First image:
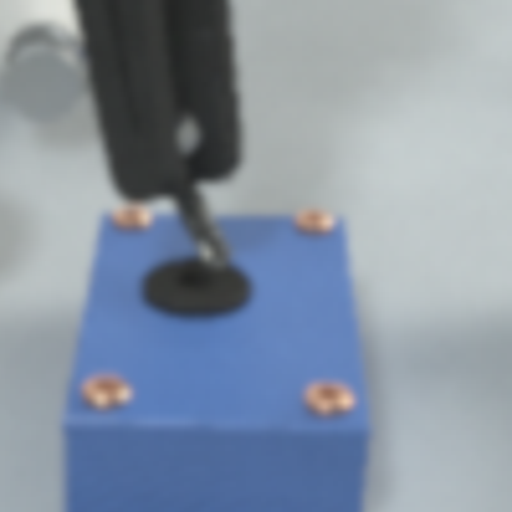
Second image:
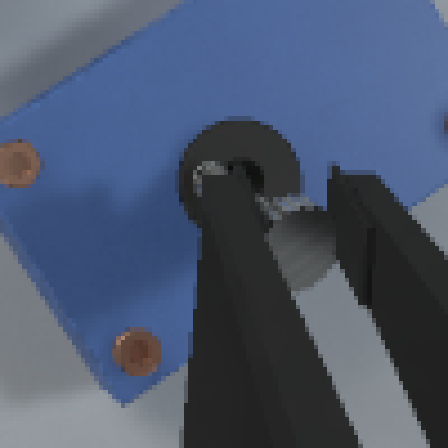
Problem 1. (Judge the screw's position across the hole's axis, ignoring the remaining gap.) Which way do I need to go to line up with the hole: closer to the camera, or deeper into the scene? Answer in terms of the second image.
Deeper into the scene.
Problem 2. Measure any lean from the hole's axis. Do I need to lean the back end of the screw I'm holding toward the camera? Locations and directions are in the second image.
Yes.
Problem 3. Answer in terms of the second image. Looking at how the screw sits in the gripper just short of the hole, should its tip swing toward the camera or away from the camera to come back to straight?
Its tip should swing 18° away from the camera.
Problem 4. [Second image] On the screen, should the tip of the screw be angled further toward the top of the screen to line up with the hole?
No
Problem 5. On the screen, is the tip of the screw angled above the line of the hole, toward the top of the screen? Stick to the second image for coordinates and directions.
Yes
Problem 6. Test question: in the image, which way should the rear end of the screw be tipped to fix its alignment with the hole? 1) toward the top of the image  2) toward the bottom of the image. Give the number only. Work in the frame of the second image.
1
